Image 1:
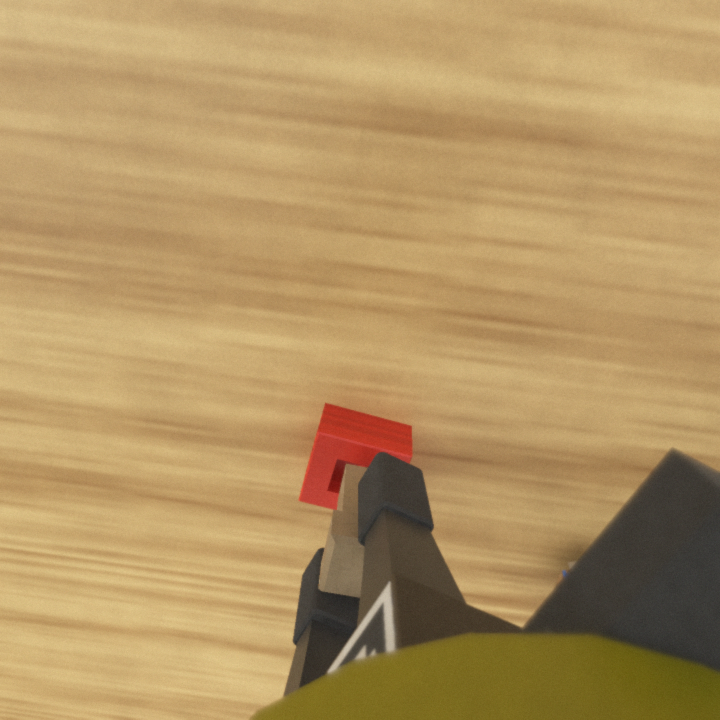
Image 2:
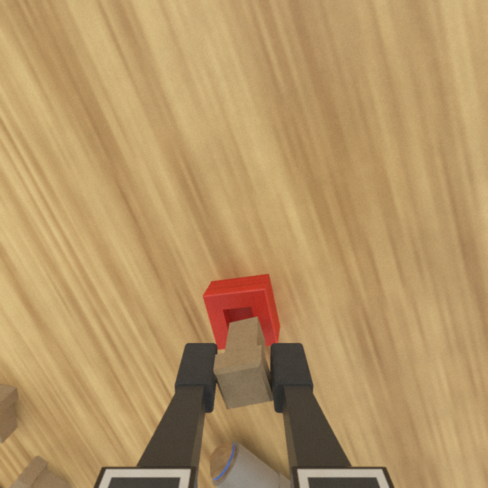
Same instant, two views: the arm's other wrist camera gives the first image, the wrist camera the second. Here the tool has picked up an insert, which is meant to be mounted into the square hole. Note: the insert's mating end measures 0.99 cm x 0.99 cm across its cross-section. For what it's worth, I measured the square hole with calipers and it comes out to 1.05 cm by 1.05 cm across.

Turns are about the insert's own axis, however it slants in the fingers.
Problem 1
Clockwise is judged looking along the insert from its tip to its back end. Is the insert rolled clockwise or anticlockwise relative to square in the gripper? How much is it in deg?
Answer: 16° clockwise
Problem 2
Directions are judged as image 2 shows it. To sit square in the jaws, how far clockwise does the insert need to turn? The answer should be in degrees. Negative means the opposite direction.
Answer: 16
